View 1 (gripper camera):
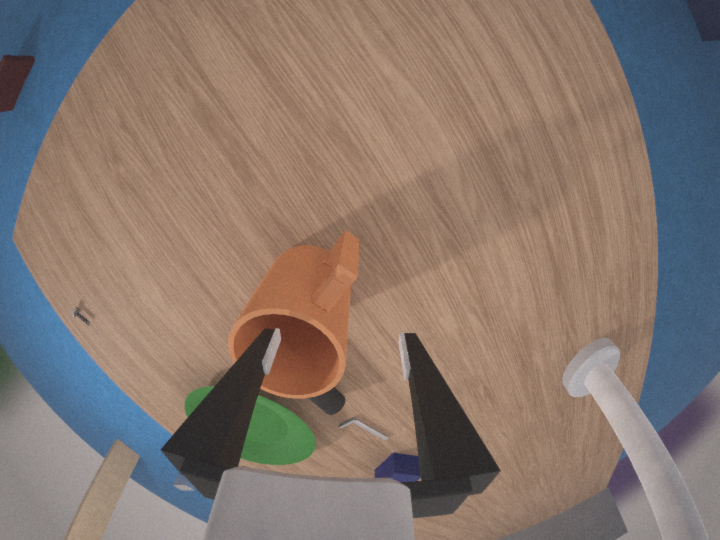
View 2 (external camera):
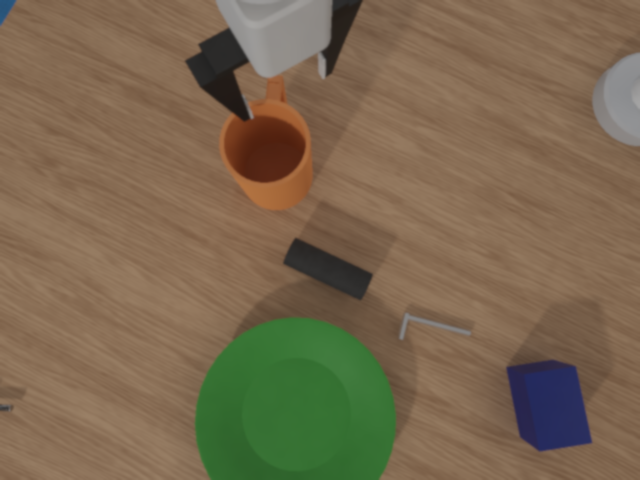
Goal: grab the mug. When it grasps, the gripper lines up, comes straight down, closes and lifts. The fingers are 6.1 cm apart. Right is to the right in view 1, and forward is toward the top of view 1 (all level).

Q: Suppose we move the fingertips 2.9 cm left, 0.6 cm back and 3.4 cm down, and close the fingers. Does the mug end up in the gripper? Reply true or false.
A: false

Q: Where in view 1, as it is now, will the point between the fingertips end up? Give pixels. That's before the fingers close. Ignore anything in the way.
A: [297, 309]

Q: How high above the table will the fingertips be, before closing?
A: 6.4 cm
